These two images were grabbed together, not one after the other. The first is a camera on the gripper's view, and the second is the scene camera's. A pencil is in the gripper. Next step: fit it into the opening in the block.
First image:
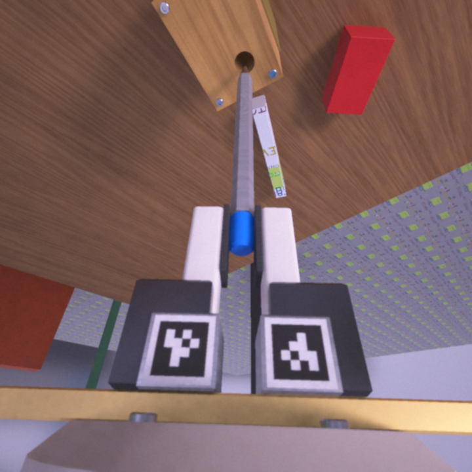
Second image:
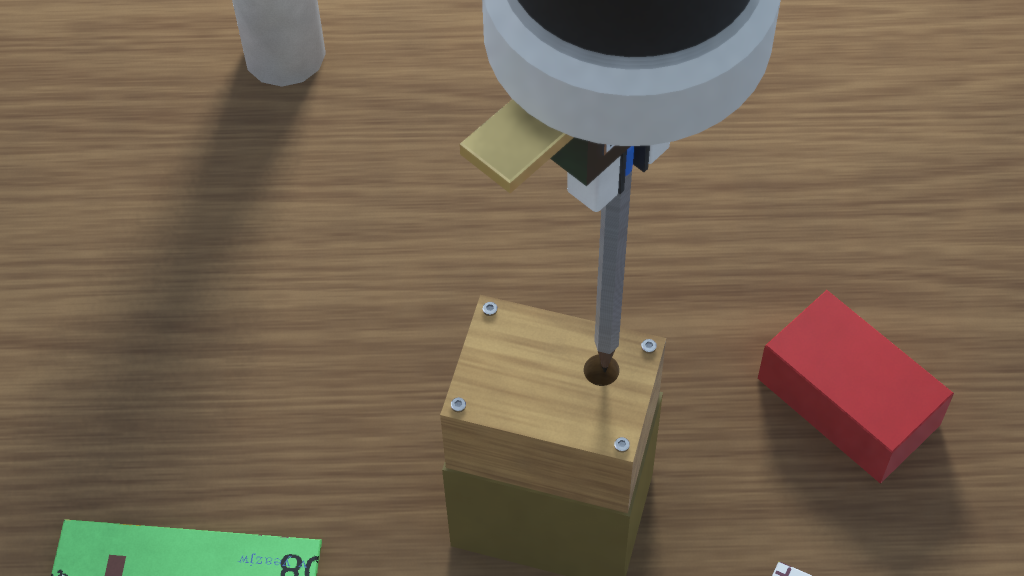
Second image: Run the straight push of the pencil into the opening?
Yes. It's lined up and straight, so push it straight in.
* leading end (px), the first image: (245, 65)
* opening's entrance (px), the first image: (244, 62)
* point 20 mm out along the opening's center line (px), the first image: (244, 76)
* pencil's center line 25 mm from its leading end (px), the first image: (244, 82)
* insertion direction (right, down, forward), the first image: [0.03, -0.81, 0.59]
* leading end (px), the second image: (604, 371)
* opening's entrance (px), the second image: (601, 370)
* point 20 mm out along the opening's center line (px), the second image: (603, 344)
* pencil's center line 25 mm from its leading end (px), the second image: (606, 338)
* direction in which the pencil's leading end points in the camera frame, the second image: [0.02, 0.51, 0.86]
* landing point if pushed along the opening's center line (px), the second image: (604, 371)
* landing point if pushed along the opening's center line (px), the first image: (245, 64)
